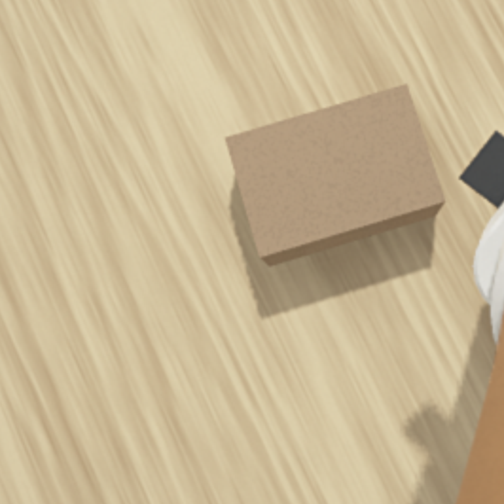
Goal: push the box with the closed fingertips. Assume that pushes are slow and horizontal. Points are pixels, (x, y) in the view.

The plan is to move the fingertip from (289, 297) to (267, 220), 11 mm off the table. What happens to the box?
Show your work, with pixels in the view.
In the view, it goes mostly up.
The center of mass is at (335, 178).
The push's line passes left of the center of mass.
Pushing up, left of the center of mass, turns it clockwise.
Answer: It slides, and turns clockwise by about 25° (seen from above).
